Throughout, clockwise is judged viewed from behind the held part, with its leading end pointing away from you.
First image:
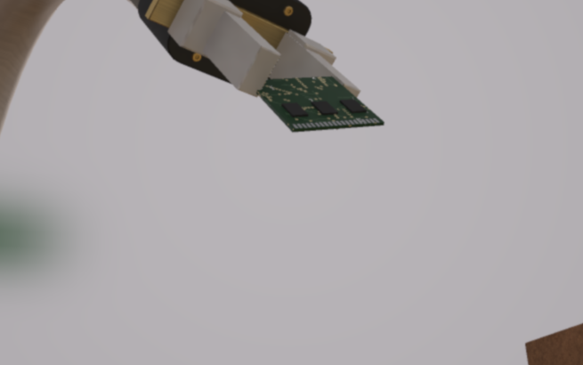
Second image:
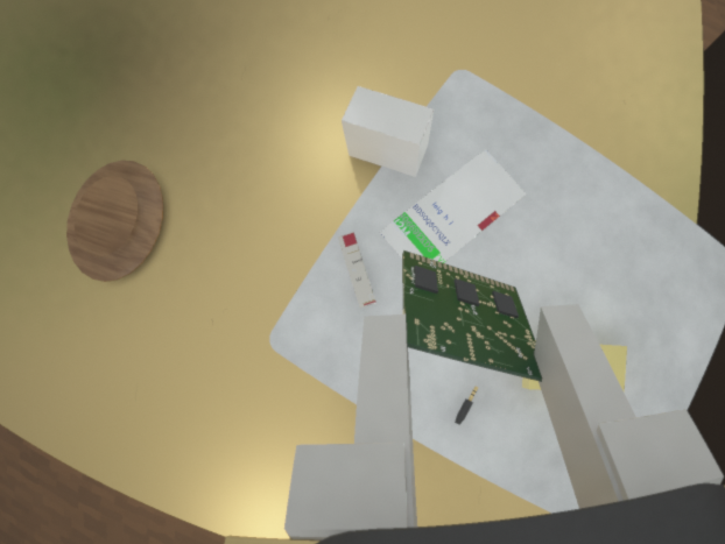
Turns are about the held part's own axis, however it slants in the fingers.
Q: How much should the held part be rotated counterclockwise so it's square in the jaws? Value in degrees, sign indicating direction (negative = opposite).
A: 24
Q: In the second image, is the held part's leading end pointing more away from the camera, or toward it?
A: Away
